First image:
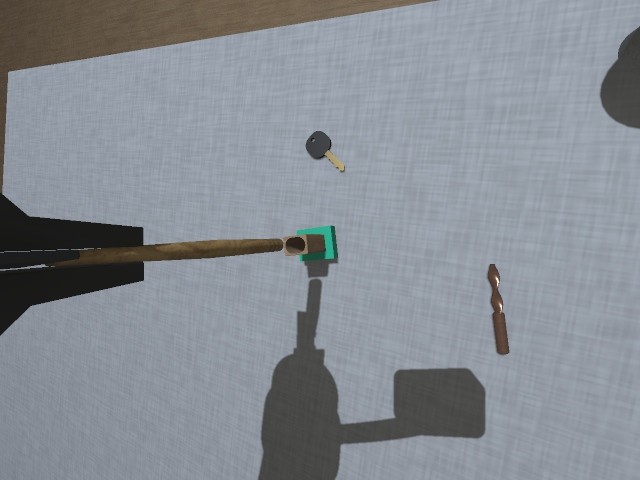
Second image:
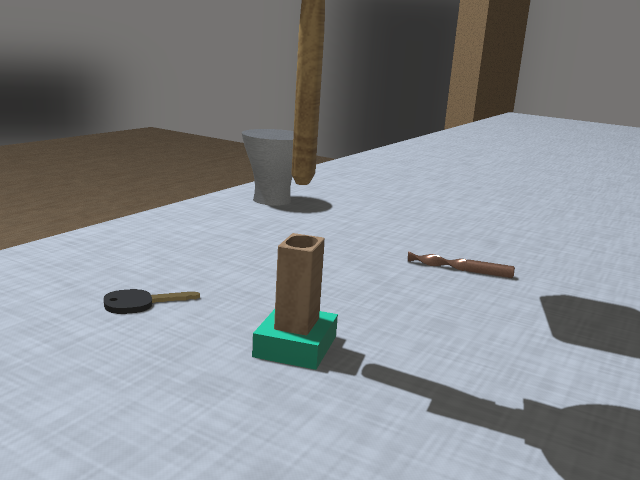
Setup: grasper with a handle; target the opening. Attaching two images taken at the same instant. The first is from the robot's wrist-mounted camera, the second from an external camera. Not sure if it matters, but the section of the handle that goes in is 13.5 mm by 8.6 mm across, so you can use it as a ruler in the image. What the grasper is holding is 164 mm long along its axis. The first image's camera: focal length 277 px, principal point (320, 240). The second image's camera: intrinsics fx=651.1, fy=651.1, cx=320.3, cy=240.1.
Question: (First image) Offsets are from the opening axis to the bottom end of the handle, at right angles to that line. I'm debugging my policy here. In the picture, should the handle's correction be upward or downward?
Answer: Downward
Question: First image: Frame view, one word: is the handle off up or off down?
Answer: up
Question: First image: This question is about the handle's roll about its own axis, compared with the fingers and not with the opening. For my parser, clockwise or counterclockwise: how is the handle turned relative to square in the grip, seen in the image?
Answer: counterclockwise
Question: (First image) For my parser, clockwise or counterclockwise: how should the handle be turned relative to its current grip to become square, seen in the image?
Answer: clockwise
